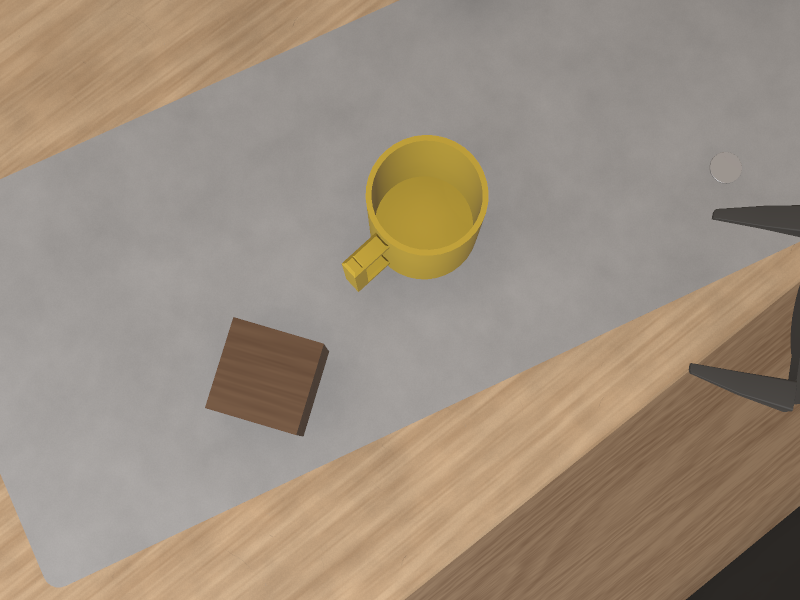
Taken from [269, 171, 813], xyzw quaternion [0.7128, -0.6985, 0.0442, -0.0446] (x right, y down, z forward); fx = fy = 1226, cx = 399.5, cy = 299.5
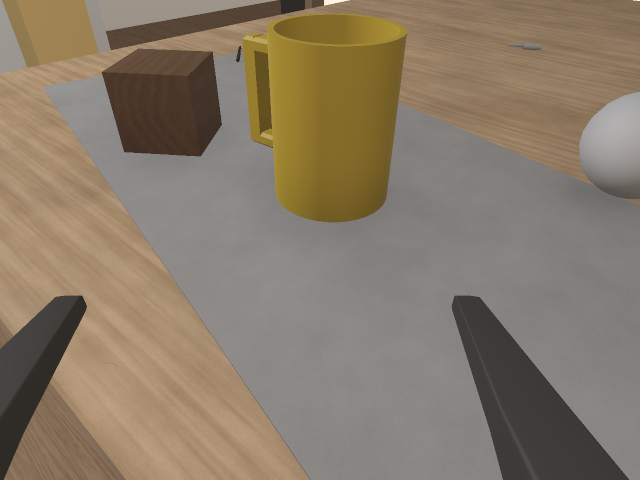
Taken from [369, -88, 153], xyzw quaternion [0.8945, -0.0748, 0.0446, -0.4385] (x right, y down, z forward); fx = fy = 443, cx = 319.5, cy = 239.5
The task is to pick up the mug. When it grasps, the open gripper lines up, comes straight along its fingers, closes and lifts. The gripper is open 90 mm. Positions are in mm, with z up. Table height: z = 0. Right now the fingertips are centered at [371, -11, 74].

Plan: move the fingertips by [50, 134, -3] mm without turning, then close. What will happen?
A finger catches its edge, and pushes it aside.

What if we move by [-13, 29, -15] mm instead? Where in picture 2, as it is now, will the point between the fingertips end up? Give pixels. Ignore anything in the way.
[224, 275]

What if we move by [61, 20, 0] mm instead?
[468, 231]

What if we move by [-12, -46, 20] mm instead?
[203, 454]

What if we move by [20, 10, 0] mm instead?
[340, 266]

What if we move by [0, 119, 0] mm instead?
[247, 114]

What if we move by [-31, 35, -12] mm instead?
[164, 259]

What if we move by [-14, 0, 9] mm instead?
[205, 279]

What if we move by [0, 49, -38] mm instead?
[264, 279]
